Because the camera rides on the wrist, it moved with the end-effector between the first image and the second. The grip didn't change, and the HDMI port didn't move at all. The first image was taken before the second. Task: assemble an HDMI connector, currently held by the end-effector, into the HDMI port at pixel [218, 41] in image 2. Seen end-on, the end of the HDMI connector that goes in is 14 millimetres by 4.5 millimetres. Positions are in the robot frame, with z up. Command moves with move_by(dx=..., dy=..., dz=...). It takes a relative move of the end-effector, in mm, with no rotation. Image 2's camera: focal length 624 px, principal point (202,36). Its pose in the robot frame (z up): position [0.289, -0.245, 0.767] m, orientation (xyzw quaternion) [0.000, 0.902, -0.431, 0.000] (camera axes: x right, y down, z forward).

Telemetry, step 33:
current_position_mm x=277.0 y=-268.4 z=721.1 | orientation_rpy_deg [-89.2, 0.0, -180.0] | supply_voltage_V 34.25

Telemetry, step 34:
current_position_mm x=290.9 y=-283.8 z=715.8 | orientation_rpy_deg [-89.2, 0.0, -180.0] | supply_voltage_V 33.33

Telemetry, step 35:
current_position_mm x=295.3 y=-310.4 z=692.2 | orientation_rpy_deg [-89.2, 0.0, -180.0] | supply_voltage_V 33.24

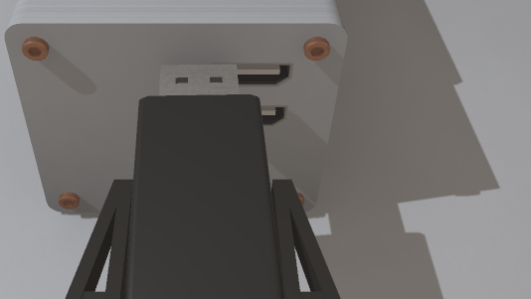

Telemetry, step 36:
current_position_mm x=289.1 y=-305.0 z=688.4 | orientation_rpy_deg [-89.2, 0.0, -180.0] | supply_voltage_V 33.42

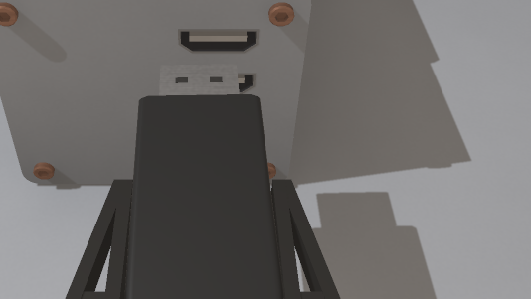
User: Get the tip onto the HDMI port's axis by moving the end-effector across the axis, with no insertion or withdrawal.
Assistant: move_by(dx=-3.8, dy=0.0, dz=1.3)
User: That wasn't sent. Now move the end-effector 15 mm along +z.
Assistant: move_by(dx=0.0, dy=0.0, dz=15.0)
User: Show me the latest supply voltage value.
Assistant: 33.42 V
